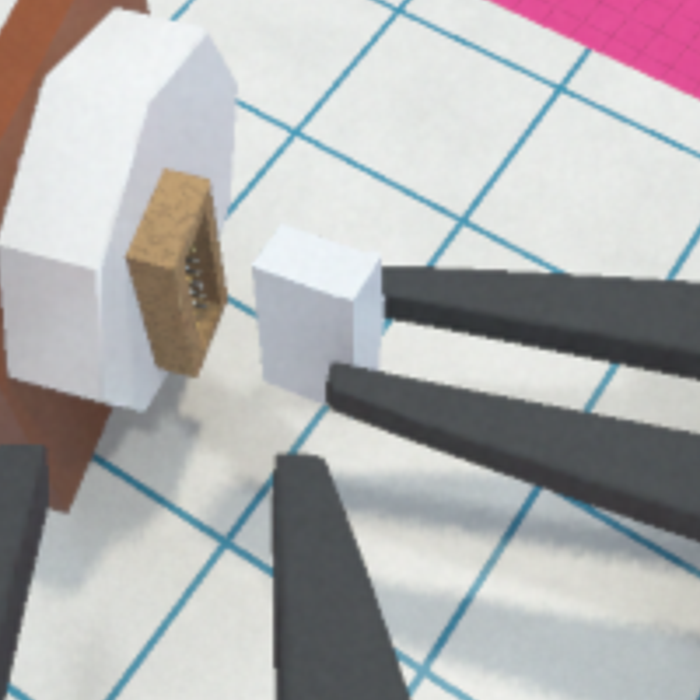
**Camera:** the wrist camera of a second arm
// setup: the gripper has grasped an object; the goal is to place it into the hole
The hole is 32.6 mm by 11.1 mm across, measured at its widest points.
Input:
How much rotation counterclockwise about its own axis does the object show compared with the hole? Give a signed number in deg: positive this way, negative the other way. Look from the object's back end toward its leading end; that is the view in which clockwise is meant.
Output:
-10
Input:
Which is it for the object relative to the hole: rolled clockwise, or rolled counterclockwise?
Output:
Clockwise
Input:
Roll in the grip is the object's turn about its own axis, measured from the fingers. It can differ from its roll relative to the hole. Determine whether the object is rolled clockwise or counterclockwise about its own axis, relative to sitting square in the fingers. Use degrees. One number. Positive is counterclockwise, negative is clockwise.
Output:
-11
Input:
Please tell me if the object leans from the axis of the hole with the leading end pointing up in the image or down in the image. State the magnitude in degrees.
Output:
6° up
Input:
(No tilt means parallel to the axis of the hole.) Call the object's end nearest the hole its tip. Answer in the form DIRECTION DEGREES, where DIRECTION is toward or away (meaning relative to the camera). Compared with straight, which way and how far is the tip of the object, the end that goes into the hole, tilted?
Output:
away 9
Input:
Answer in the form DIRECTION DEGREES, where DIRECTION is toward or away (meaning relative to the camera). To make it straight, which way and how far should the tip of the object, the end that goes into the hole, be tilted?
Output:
toward 9
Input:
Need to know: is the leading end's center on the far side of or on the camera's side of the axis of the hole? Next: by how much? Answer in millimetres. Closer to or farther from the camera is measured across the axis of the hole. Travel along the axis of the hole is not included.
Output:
Can't tell exactly from this view: probably between 5 mm to the camera's side and 6 mm to the far side. I'd look again from closer, or from another side.
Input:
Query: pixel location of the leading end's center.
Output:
(271,305)
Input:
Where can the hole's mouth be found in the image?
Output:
(204,285)
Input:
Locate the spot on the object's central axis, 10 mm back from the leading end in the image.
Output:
(319,323)
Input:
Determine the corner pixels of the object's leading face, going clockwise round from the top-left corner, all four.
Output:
(280,223), (289,341), (262,381), (250,265)
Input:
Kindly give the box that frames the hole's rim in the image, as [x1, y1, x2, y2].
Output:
[184, 210, 221, 351]
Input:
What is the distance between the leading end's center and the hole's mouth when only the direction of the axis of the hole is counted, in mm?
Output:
14
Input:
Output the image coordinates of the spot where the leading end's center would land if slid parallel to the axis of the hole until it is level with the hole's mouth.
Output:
(200,287)
